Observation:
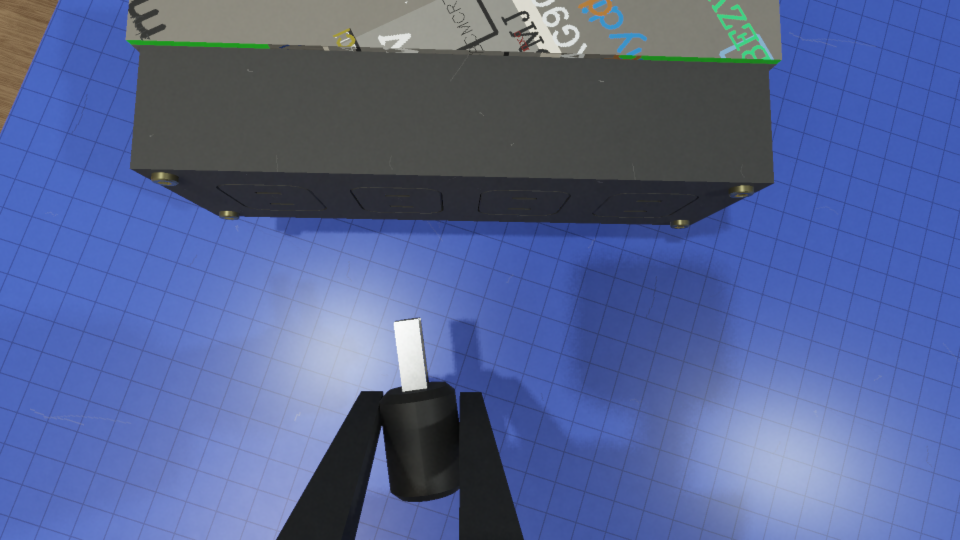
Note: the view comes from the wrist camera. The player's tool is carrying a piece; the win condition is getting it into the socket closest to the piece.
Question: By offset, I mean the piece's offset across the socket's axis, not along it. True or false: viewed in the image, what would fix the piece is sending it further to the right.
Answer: False
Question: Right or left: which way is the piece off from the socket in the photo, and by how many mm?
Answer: Right, 3.1 mm
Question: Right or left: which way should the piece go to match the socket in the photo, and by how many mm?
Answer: Left, 3.1 mm
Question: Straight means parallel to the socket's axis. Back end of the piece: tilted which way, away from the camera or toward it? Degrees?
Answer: Away from the camera, 3°
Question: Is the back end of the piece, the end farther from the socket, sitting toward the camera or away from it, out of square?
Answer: Away from it
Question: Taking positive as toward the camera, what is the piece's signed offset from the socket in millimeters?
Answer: +2.4 mm
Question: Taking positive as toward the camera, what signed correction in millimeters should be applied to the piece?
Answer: -2.4 mm
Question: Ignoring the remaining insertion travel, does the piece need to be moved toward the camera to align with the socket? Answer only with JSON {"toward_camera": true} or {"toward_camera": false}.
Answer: {"toward_camera": false}
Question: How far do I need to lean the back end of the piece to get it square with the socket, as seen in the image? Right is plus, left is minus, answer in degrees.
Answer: -9°
